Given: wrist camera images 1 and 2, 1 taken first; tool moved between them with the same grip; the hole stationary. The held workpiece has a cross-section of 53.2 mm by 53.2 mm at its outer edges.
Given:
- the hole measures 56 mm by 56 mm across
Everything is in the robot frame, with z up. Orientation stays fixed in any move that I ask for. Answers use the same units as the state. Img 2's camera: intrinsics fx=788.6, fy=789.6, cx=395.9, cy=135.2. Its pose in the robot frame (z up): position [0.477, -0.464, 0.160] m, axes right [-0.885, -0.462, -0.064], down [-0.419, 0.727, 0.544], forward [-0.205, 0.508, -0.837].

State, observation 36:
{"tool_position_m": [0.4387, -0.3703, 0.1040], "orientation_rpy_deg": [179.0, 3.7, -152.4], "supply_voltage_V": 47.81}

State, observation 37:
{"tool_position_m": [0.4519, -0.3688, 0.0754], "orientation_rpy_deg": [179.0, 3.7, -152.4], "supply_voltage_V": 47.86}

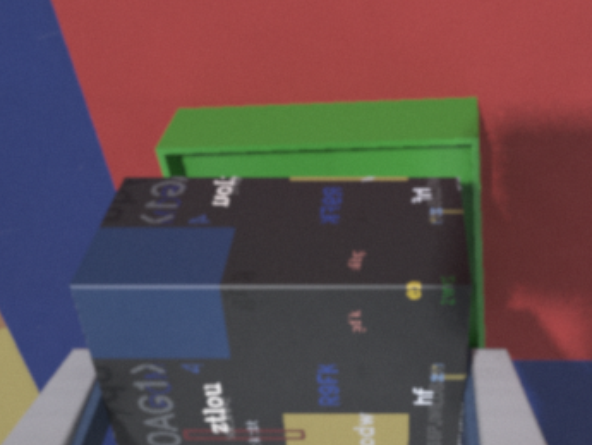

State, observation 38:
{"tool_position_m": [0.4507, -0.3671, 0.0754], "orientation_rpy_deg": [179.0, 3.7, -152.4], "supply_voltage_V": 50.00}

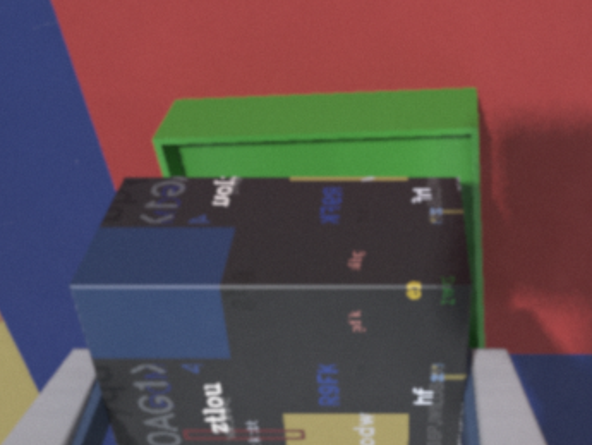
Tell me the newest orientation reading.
[179.0, 3.7, -152.4]
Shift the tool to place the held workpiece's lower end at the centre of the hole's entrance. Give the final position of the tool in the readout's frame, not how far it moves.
[0.4459, -0.3645, 0.0594]
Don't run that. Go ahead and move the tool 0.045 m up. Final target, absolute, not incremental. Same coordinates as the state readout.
[0.4507, -0.3671, 0.1204]
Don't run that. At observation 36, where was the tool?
[0.4387, -0.3703, 0.1040]
